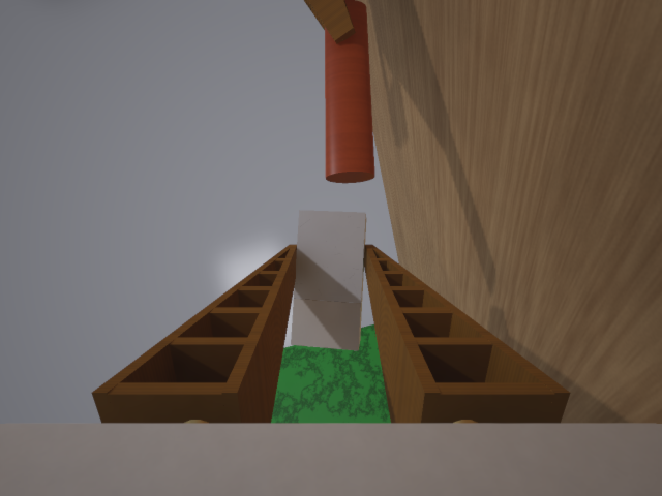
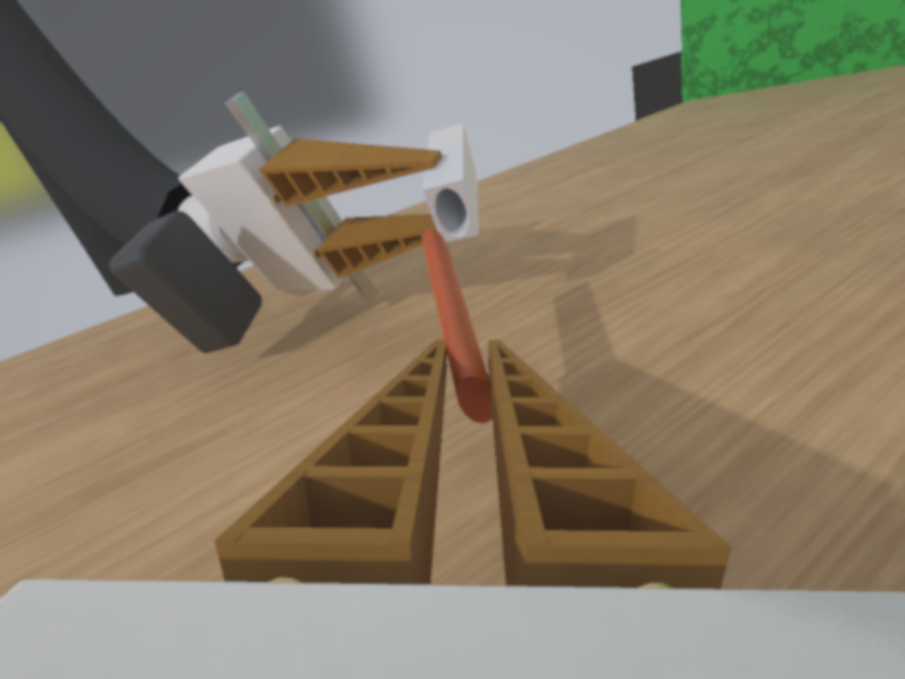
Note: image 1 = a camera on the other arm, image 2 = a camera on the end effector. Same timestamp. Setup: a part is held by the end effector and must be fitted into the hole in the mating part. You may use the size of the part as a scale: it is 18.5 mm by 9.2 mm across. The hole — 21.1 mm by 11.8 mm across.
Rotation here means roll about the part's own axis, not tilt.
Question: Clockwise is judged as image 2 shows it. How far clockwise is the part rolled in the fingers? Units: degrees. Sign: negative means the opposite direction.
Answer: -17

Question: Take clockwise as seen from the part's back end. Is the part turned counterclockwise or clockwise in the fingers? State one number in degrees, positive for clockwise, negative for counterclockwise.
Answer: -17

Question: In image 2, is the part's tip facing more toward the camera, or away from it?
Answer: Away

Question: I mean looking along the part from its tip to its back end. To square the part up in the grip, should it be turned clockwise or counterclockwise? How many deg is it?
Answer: Counterclockwise, 17°

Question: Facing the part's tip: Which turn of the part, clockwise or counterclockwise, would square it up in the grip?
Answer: Counterclockwise
